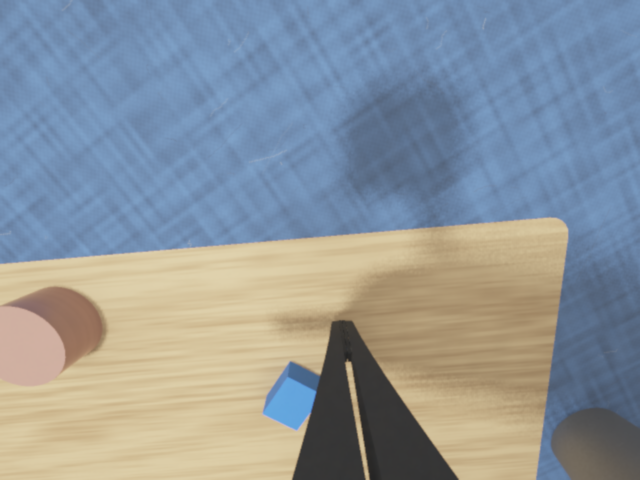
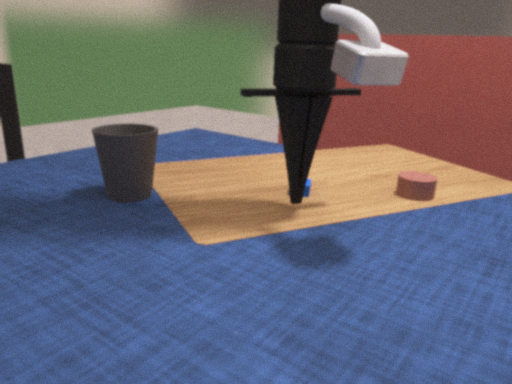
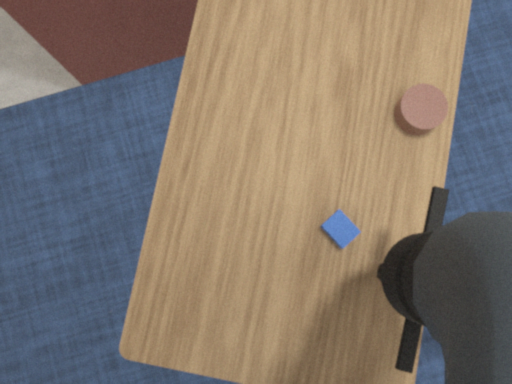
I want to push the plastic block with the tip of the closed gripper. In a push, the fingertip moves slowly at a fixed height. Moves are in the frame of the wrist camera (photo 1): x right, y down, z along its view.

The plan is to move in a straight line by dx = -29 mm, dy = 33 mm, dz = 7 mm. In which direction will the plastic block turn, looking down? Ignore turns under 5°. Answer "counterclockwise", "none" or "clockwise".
counterclockwise
